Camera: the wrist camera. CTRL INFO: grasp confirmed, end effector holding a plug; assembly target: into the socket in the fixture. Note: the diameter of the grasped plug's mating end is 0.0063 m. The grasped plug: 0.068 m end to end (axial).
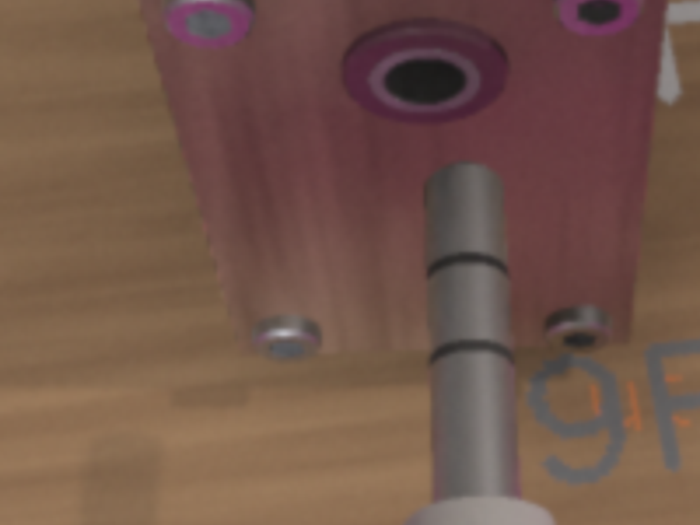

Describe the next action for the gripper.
Move the plug 2.9 mm left and 5.9 mm toward the camera. Then slide it straight in.

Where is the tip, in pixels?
(463, 177)

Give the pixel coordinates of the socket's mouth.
(425, 81)

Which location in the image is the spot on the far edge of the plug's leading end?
(463, 192)

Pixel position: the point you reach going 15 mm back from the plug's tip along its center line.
(470, 341)

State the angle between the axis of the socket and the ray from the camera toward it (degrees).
55

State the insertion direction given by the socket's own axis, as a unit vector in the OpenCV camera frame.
[-0.02, -0.85, 0.53]

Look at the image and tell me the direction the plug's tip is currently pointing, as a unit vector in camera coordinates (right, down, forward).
[-0.03, -0.83, 0.56]

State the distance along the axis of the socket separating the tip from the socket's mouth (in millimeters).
5.3

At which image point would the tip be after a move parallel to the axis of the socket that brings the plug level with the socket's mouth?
(461, 121)
